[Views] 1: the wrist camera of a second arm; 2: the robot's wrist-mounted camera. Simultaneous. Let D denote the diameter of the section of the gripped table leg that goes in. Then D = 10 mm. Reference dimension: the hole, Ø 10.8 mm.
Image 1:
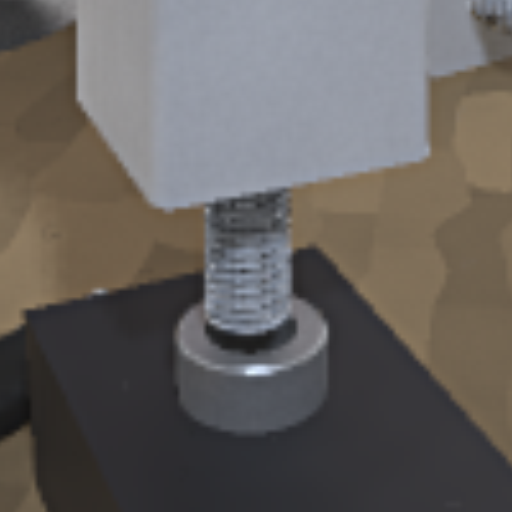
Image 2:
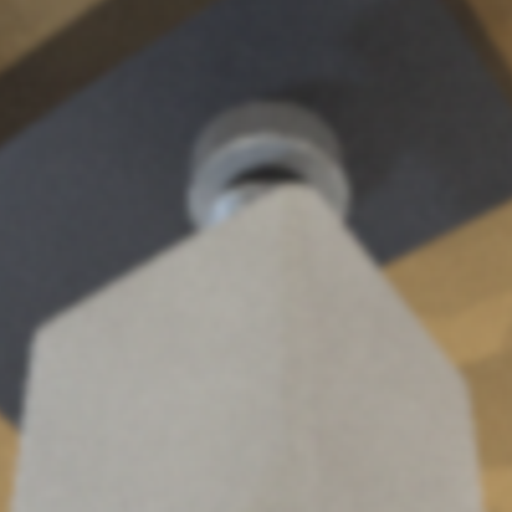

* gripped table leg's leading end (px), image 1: [247, 311]
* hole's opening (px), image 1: [251, 327]
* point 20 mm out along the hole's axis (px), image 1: [248, 172]
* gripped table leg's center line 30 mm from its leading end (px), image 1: [246, 72]
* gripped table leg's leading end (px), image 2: [255, 219]
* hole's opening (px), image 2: [268, 204]
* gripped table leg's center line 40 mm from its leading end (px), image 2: [255, 495]
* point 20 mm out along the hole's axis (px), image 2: [271, 318]
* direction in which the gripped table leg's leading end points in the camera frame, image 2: [0.00, -0.76, 0.65]
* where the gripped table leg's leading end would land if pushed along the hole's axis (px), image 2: [255, 204]
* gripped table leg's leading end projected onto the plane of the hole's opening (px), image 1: [247, 334]
